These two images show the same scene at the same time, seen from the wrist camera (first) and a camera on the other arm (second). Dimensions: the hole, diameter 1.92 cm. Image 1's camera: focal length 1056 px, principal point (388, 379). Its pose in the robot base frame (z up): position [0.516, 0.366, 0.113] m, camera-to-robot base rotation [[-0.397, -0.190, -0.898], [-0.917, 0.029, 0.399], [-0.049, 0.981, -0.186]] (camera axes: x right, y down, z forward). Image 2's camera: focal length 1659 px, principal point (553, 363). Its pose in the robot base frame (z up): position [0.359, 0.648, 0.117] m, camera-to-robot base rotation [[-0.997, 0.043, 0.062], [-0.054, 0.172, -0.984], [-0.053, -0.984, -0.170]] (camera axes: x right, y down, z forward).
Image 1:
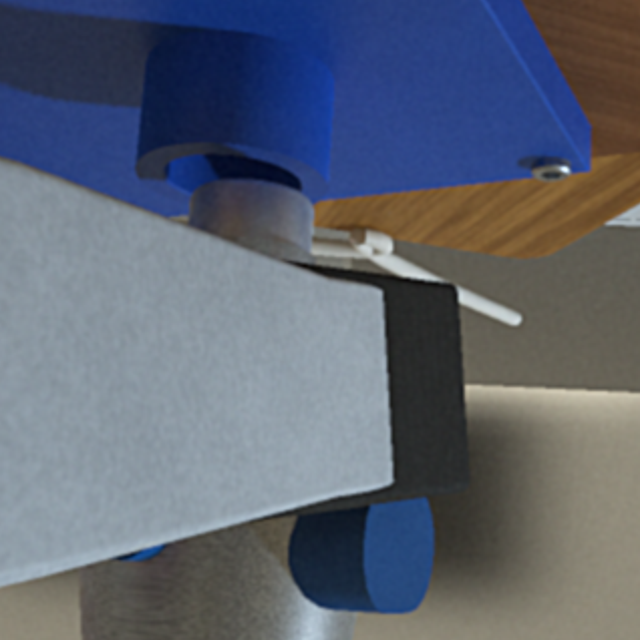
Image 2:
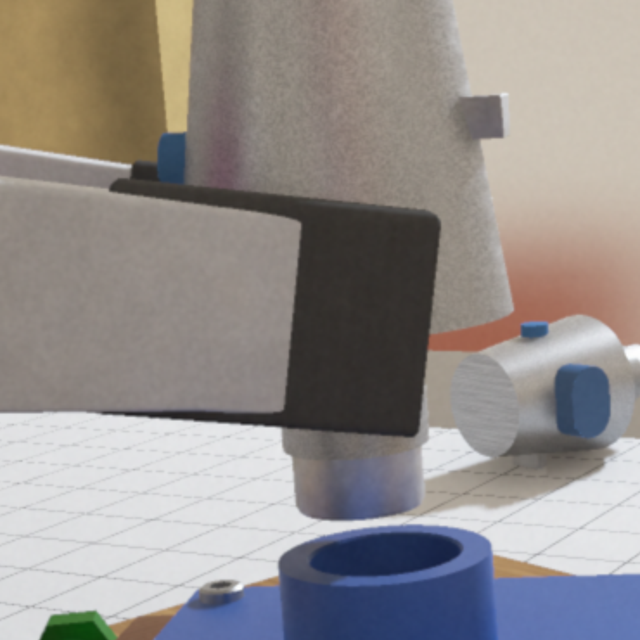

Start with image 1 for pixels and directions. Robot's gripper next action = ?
Move the gripped fitting 3.0 mm left and 6.5 mm away from the camera. Then push it straight in.
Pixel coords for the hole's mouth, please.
(232, 181)
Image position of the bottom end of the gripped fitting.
(252, 200)
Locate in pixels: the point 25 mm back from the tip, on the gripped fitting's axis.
(238, 379)
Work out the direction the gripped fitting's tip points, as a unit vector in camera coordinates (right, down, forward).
[0.05, -0.98, 0.19]
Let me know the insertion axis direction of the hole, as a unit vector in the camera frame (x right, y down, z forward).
[0.05, -0.98, 0.19]
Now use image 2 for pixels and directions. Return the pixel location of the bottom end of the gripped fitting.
(360, 505)
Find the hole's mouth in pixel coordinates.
(385, 553)
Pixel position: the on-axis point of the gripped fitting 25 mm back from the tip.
(346, 315)
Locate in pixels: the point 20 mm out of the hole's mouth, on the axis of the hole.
(374, 399)
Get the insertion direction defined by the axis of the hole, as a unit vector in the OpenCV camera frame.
[0.05, 0.98, 0.17]
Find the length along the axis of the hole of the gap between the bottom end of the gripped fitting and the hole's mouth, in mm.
4.9
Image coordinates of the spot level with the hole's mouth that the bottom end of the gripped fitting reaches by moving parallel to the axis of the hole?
(363, 541)
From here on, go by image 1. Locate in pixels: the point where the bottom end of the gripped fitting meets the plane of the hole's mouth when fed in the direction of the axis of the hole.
(255, 167)
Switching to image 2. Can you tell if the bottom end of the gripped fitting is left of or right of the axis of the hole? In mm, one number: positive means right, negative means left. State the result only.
-2.7
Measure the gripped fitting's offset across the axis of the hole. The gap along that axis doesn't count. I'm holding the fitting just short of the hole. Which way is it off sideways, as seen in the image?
Left.
